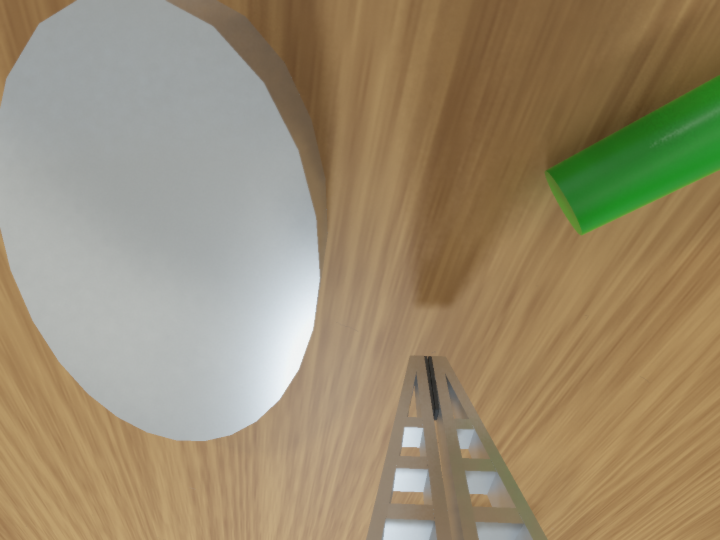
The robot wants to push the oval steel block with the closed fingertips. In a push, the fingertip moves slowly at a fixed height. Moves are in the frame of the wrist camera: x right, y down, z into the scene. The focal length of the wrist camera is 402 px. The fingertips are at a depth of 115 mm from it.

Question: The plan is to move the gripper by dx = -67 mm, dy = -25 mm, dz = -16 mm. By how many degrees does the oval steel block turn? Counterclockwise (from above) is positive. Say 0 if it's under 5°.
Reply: 0

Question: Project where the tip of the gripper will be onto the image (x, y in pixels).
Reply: (165, 273)

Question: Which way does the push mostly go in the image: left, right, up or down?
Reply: left

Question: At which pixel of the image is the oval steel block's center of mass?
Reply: (183, 276)

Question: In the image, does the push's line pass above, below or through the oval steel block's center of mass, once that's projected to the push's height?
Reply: Through it
